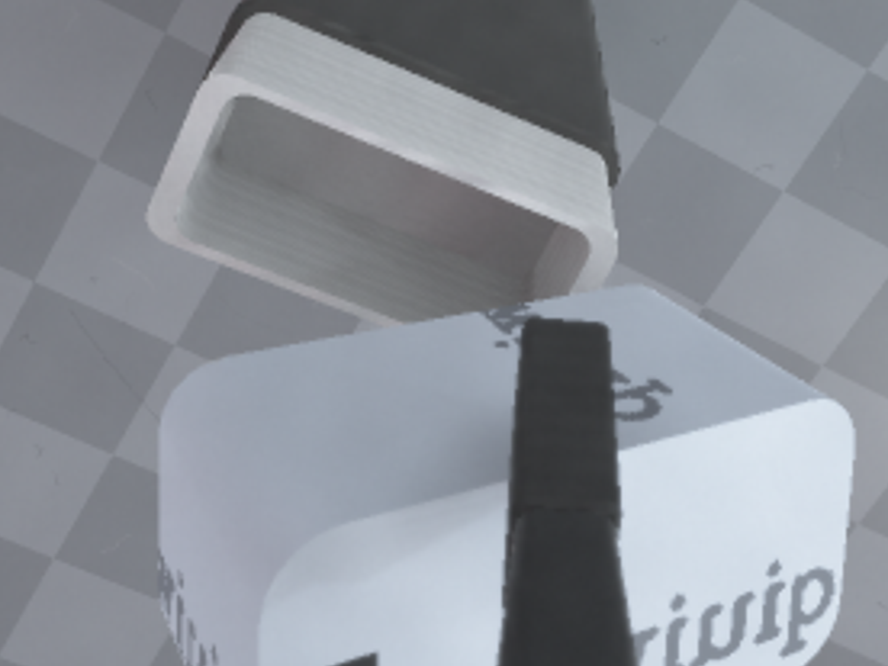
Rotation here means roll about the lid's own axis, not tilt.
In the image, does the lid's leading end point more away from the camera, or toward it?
away
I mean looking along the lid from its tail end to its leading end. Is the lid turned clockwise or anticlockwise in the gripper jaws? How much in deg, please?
clockwise, 2°
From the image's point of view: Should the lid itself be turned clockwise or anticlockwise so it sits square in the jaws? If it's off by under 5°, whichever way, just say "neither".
neither
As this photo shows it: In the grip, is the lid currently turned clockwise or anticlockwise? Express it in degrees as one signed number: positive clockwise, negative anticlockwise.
2
